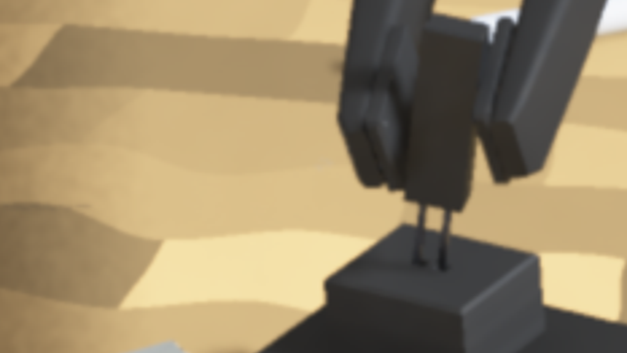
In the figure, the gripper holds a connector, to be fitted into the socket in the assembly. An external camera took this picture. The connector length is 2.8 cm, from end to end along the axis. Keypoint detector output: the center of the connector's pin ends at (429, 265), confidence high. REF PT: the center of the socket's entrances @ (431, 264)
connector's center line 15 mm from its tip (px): (444, 136)
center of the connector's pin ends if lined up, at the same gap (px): (431, 260)

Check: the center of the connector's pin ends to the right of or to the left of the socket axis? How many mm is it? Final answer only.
0.3 mm left

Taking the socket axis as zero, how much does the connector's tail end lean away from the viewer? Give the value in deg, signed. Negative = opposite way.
-7

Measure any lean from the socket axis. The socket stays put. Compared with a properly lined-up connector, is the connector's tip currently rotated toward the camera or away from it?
The tip is rotated 7° away from the camera.

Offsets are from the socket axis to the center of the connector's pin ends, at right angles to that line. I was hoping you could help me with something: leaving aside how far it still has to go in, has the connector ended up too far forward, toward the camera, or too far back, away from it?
forward

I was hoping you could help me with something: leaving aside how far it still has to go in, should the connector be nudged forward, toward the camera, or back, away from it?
back

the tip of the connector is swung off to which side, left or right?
left

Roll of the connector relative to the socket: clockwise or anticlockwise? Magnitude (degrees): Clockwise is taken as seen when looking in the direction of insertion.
Hard to tell from this view: probably between 14° anticlockwise and 52° anticlockwise. I'd look again from closer, or from another side.
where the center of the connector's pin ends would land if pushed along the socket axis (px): (429, 269)

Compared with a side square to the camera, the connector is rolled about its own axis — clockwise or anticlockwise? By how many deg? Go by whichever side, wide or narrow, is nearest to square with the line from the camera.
Can't tell exactly from this view: somewhere between 43° clockwise and 5° clockwise. A closer look or another angle would help.
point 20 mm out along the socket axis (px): (418, 81)
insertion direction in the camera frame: [0.05, 0.93, 0.36]
